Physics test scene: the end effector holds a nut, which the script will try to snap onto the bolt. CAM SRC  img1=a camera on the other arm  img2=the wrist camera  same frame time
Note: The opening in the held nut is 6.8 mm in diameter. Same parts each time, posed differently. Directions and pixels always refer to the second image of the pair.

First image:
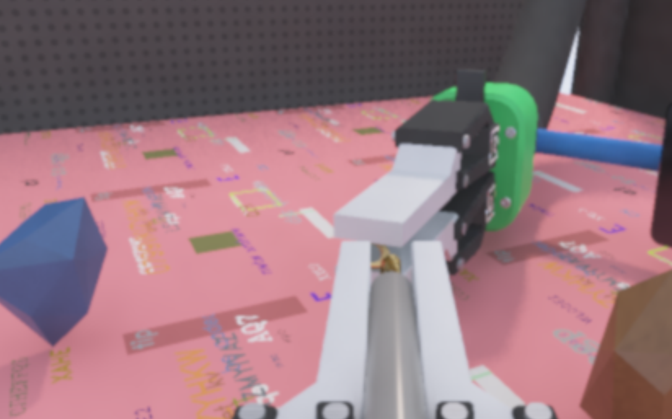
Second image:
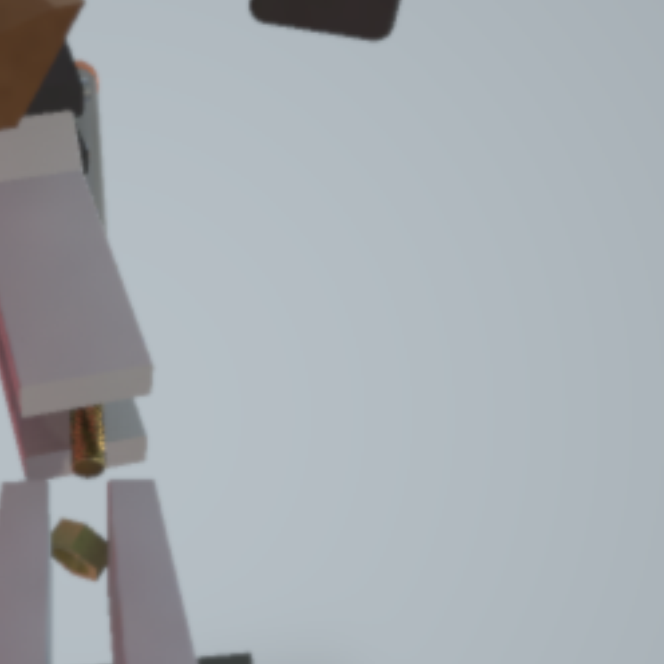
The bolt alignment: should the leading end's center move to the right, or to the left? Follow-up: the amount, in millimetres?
right, 1 mm
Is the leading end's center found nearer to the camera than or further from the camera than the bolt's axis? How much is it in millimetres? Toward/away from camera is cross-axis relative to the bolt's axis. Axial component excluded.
further, 6 mm
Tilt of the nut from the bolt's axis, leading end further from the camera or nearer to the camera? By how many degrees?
nearer, 9°
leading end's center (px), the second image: x=87, y=537
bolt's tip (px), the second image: x=88, y=469
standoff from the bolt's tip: 10 mm

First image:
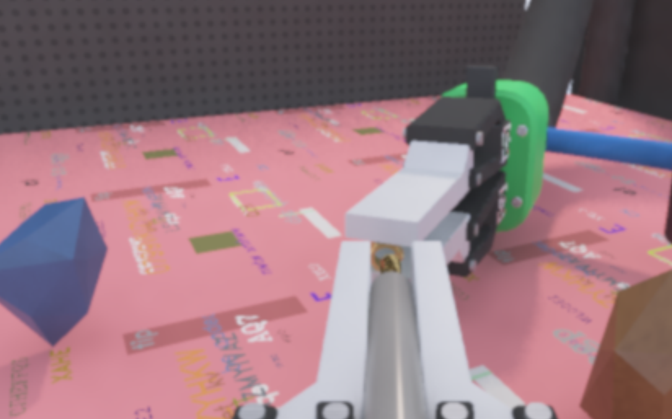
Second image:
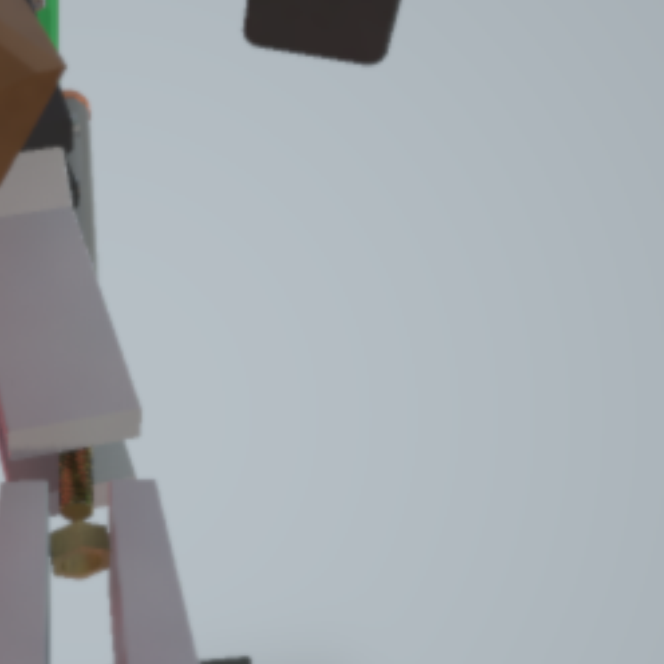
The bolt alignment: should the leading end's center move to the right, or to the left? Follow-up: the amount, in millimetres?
0 mm
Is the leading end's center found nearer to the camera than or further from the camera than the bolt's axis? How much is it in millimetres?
further, 1 mm
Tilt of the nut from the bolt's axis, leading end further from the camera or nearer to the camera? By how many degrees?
nearer, 2°
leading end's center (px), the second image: x=77, y=536
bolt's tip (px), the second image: x=76, y=512
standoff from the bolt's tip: 4 mm

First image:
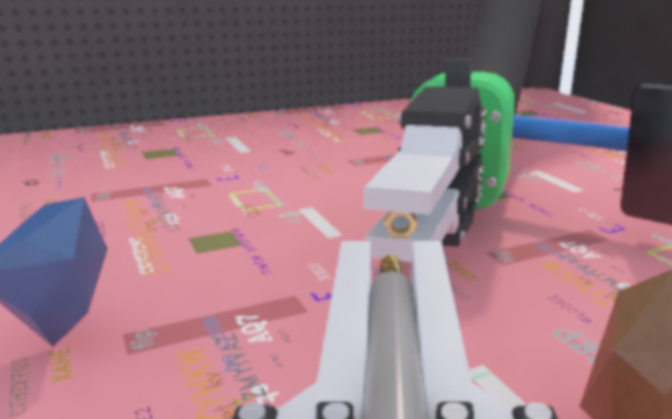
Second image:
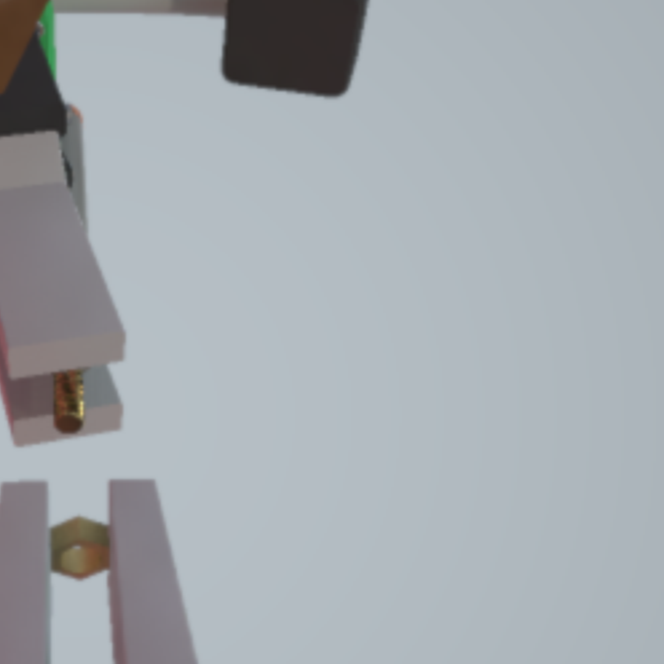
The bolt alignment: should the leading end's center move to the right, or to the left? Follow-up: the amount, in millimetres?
left, 1 mm
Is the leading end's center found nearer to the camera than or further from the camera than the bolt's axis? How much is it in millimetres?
nearer, 4 mm
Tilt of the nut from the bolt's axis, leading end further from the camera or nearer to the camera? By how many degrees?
0°
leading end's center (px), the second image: x=78, y=535
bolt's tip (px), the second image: x=68, y=424
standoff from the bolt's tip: 30 mm

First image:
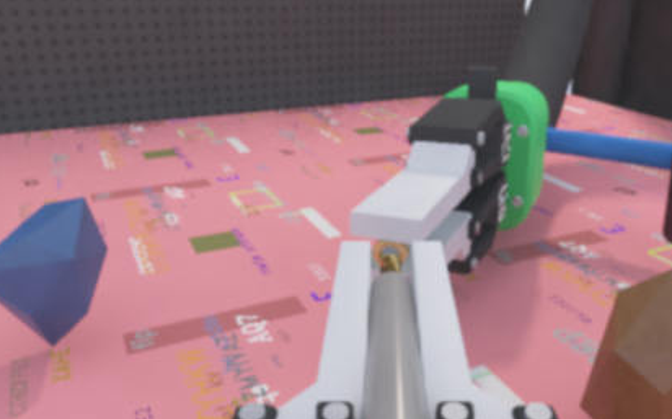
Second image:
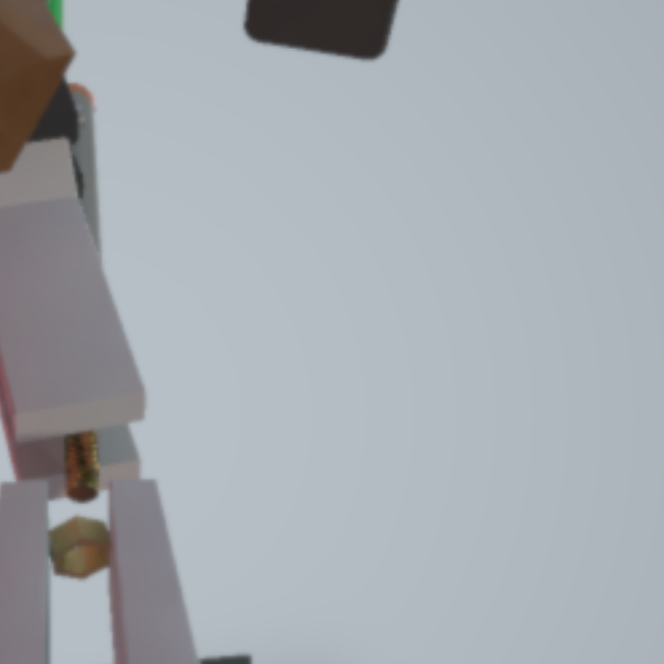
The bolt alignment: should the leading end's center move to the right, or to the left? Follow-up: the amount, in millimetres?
right, 1 mm
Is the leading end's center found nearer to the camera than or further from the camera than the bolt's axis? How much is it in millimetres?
0 mm
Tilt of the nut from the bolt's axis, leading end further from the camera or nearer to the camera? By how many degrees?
further, 6°
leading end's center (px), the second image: x=76, y=535
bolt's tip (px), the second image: x=82, y=494
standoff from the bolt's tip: 8 mm

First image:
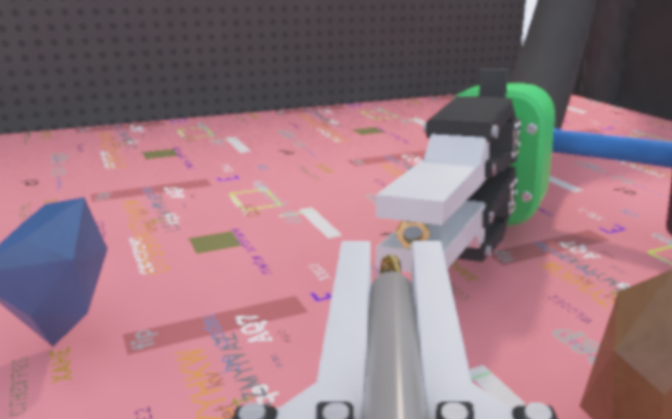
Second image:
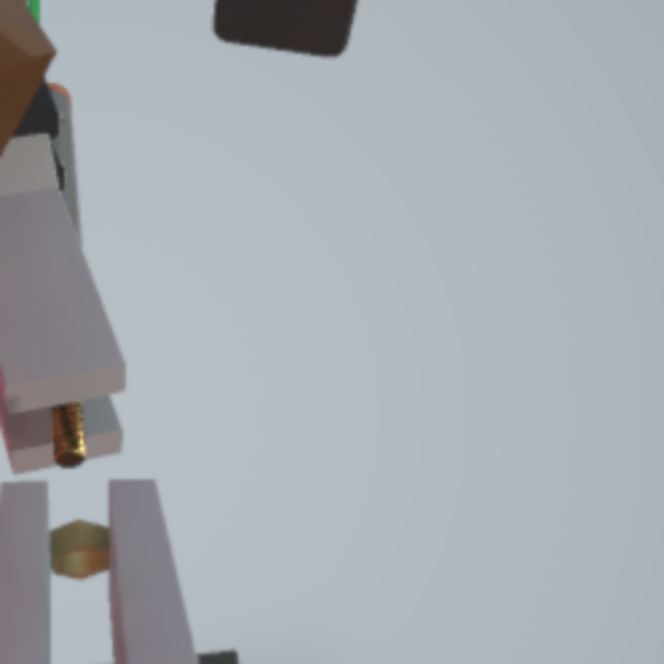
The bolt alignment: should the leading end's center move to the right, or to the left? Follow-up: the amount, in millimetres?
left, 1 mm
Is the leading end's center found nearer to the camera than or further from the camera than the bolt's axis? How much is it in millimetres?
nearer, 8 mm
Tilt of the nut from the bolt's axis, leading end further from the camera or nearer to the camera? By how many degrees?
0°
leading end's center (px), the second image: x=78, y=536
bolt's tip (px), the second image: x=69, y=460
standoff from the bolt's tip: 22 mm

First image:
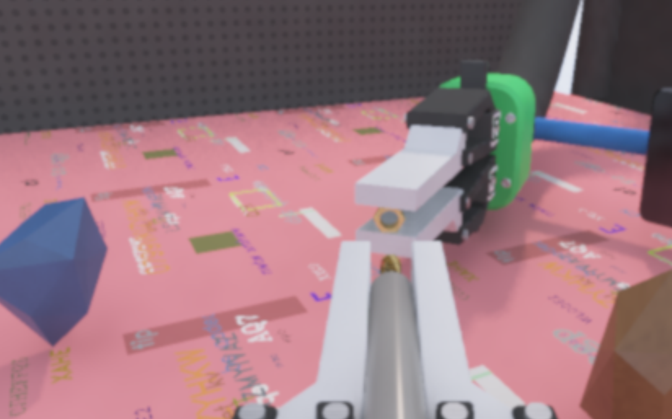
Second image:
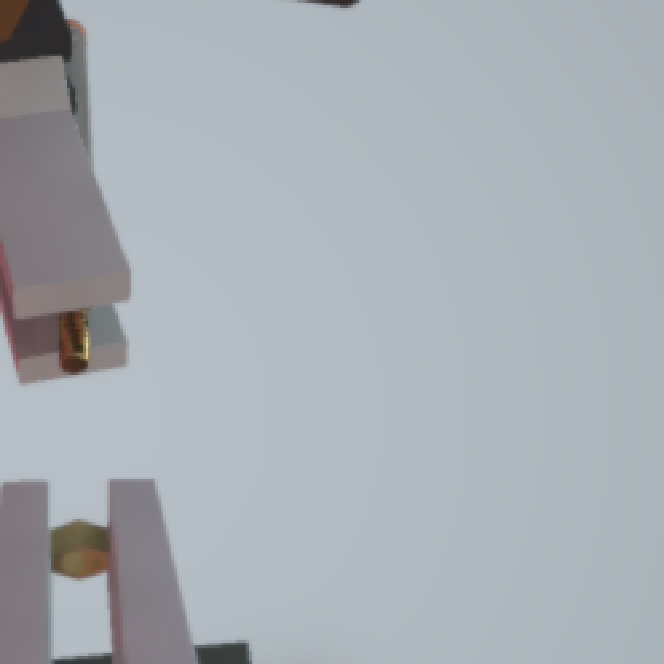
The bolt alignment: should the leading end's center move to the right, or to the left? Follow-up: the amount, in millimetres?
0 mm
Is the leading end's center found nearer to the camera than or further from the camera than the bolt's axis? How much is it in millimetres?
0 mm
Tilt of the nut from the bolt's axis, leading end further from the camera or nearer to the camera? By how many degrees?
0°
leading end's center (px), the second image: x=79, y=536
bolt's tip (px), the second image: x=74, y=365
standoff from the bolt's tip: 39 mm
